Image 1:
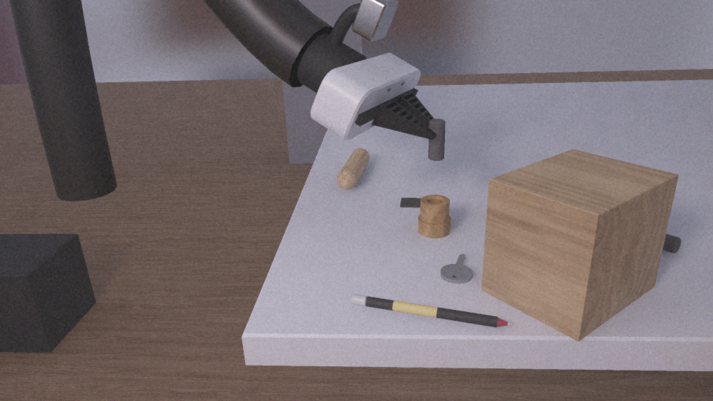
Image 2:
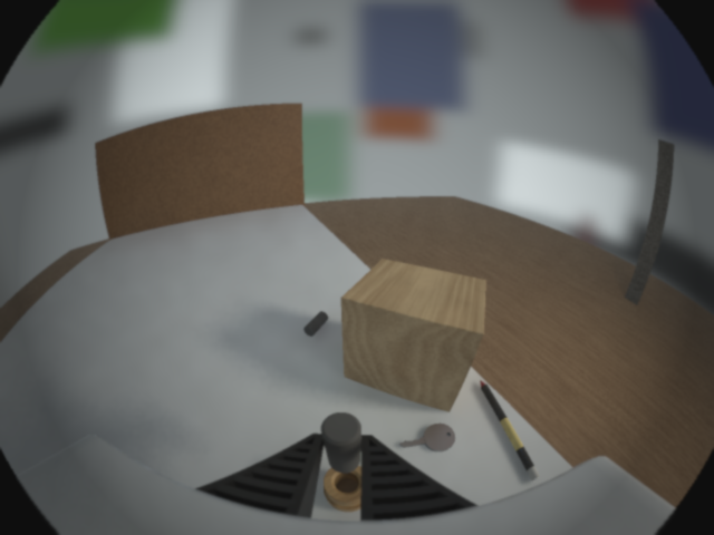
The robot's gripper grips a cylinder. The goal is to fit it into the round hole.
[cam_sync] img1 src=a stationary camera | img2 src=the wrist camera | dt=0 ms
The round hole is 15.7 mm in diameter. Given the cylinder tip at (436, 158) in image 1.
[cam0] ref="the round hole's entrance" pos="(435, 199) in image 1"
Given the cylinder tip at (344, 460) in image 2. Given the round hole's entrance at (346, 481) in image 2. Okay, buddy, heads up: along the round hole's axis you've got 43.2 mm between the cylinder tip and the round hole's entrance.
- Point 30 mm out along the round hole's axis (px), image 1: (435, 171)
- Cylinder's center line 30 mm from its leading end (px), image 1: (437, 128)
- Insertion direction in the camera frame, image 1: [0.03, 0.92, 0.39]
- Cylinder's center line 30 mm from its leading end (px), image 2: (341, 435)
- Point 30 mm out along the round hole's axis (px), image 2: (345, 468)
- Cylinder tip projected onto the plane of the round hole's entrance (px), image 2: (346, 481)
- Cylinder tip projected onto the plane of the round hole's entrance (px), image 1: (435, 199)
